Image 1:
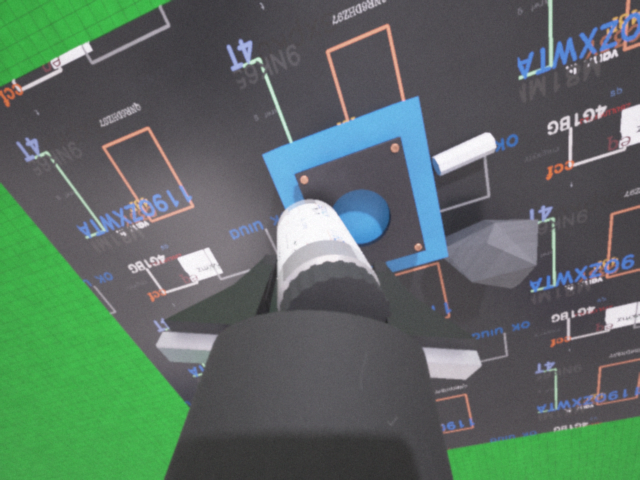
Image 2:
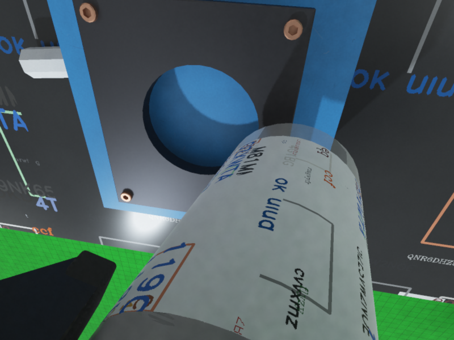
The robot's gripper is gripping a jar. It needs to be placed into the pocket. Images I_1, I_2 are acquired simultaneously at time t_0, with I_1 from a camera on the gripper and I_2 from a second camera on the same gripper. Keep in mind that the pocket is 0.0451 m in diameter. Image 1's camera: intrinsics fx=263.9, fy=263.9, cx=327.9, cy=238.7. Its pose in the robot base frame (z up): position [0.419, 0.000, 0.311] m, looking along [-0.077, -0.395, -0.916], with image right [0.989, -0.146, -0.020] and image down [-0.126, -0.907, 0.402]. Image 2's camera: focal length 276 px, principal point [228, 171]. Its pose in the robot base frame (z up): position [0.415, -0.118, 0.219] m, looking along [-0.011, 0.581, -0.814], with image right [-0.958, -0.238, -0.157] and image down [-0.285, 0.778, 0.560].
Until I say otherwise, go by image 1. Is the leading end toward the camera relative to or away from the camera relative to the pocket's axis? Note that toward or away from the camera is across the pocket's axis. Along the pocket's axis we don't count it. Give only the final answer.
away
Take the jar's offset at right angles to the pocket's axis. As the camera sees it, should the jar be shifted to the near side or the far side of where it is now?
the near side
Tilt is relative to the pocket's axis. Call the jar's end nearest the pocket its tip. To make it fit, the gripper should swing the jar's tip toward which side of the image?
Right
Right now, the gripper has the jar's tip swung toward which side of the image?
Left
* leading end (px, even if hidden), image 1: [309, 229]
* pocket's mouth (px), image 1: [360, 219]
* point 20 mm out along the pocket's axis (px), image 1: [363, 229]
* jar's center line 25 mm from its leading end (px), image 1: [313, 244]
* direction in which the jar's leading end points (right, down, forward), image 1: [-0.17, -0.40, 0.90]
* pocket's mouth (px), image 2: [199, 126]
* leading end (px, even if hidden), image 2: [289, 181]
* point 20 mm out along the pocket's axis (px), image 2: [184, 152]
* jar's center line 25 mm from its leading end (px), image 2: [276, 227]
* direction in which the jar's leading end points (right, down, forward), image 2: [0.33, -0.47, 0.82]
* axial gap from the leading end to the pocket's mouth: 14.2 mm
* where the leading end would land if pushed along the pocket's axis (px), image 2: [288, 160]
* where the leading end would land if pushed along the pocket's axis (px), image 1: [310, 222]
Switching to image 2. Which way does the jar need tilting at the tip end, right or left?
Left
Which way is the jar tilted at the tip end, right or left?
Right
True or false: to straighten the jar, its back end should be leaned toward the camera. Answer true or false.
false
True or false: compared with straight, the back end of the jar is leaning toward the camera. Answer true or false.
true
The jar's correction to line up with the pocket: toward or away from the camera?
Toward
